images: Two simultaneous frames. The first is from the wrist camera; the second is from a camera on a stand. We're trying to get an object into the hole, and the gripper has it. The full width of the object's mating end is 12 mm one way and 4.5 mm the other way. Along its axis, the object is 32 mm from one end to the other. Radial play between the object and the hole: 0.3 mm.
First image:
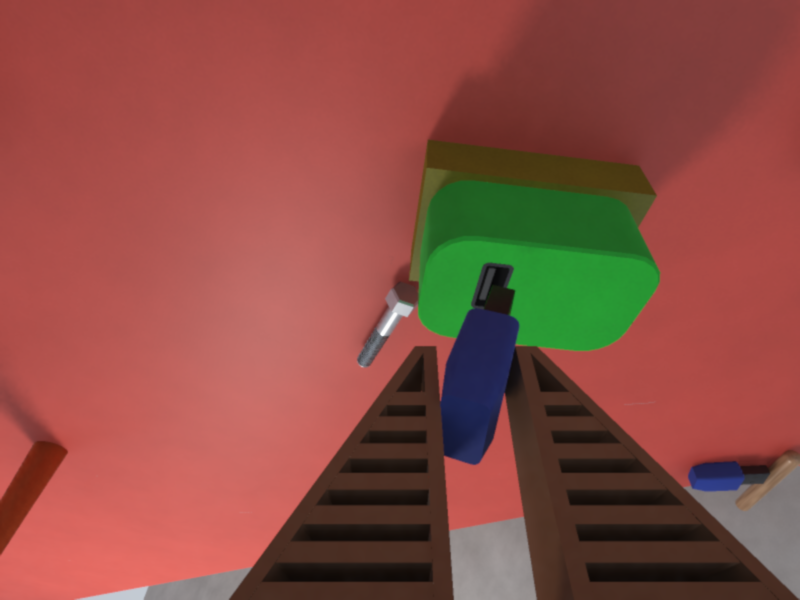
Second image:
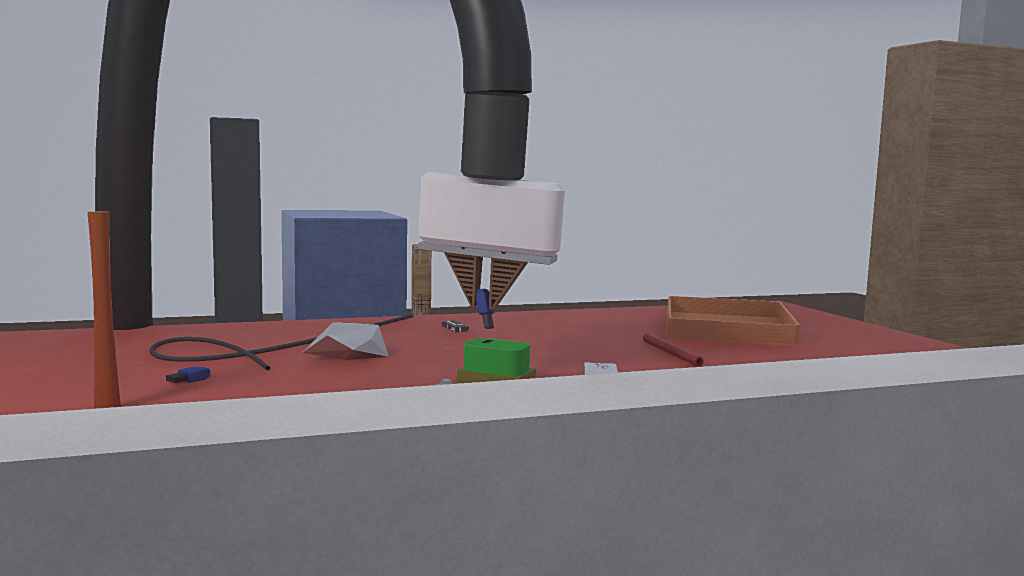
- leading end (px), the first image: (499, 312)
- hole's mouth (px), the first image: (491, 287)
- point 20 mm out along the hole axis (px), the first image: (499, 361)
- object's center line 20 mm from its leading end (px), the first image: (478, 376)
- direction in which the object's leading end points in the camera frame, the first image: [0.34, -0.50, 0.80]
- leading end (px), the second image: (489, 328)
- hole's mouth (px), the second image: (487, 341)
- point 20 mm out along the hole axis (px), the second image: (488, 317)
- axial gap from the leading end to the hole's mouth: 10.3 mm
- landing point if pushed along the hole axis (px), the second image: (489, 340)
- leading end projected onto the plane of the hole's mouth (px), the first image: (494, 276)
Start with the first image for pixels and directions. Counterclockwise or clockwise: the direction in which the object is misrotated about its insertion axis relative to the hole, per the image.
counterclockwise
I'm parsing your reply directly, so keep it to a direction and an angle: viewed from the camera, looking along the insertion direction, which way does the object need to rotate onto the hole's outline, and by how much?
clockwise 6.0°
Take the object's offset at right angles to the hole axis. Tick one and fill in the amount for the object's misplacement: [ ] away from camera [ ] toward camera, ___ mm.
Toward camera, 3.1 mm
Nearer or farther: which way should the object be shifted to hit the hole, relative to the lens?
Farther
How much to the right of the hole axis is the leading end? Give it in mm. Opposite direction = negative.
+1.0
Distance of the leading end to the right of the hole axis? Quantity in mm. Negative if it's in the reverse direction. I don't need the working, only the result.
+1.0
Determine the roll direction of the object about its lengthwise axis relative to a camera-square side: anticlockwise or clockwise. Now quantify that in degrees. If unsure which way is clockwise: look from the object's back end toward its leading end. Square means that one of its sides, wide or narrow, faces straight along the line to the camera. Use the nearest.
5.5° anticlockwise
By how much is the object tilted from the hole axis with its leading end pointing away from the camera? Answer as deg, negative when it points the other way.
+16.8
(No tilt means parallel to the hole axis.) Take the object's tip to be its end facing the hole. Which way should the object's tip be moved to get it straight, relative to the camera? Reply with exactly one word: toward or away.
toward
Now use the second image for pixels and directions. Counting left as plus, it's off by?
-1.3 mm
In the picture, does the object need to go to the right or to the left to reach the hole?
It needs to go to the left.
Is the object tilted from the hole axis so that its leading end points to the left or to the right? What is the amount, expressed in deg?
11.5° right
